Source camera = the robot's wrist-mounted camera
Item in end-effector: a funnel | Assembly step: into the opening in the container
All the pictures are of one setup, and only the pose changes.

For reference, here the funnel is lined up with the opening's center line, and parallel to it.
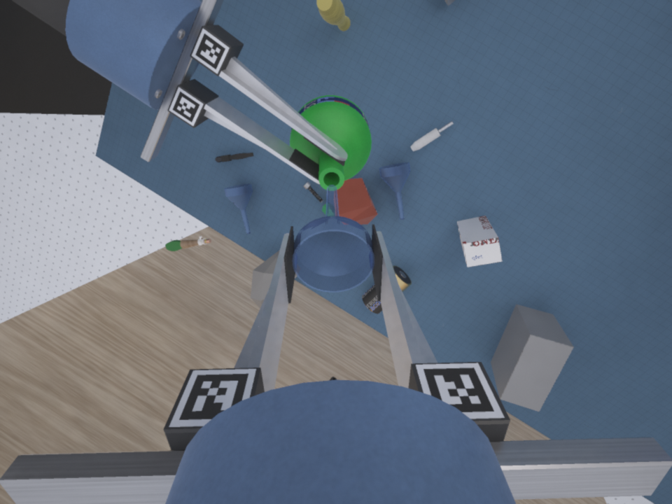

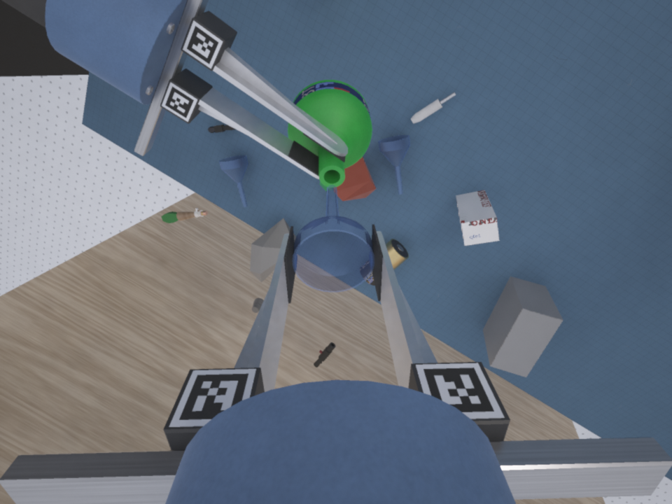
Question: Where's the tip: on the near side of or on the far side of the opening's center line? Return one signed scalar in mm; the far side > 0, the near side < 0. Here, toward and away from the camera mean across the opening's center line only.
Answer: 1.6
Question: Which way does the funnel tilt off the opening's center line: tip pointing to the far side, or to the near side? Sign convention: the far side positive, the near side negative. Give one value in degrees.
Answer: 7.4
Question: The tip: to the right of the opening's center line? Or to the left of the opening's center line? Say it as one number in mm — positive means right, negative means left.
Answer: -0.4
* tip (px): [331, 189]

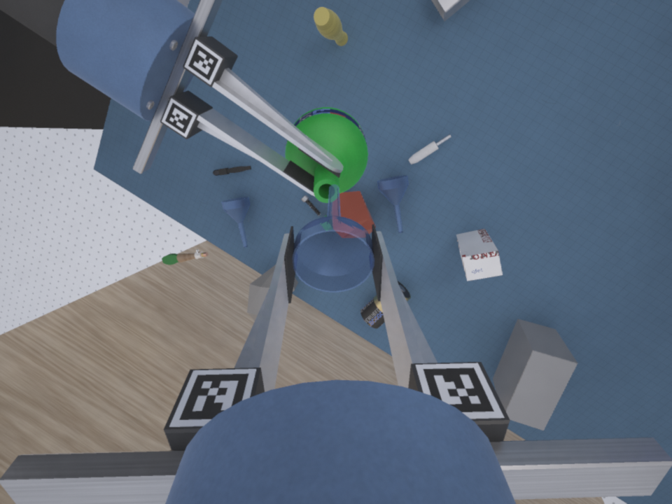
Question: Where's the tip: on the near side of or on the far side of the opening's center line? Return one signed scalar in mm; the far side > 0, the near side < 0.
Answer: -3.3
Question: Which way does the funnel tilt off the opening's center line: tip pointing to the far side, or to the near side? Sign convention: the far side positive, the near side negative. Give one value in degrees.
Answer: -2.4
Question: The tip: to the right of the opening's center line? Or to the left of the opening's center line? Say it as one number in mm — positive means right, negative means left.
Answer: 4.4
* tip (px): [334, 188]

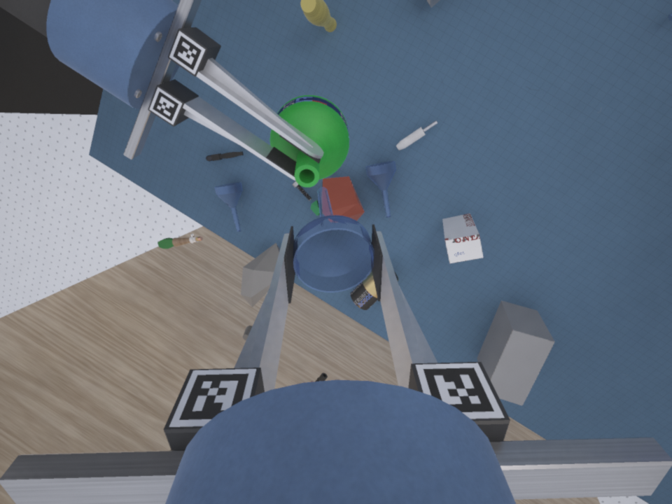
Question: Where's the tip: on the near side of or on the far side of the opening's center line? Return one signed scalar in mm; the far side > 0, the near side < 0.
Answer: -1.7
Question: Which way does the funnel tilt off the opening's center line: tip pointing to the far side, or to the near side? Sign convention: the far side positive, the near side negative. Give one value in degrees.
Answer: 1.8
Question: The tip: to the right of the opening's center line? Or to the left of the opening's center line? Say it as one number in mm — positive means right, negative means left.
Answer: 9.6
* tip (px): [322, 191]

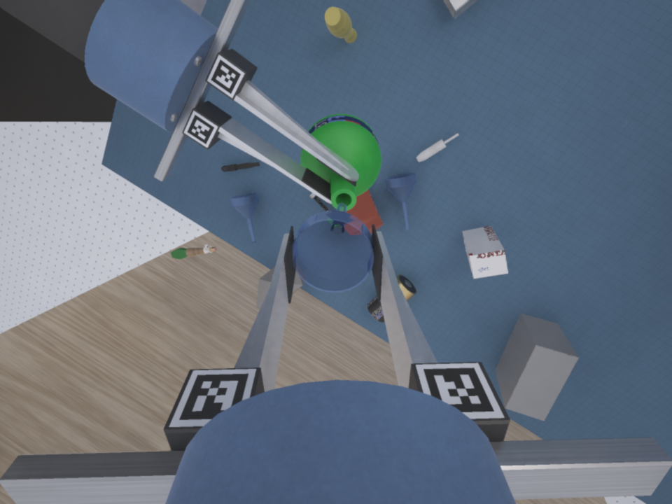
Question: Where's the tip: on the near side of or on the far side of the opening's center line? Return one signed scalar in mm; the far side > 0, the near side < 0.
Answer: 0.3
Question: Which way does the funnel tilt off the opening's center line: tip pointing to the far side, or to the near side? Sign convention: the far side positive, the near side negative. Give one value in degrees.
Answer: 12.9
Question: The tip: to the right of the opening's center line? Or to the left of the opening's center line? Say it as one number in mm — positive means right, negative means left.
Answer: -1.3
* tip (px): [341, 207]
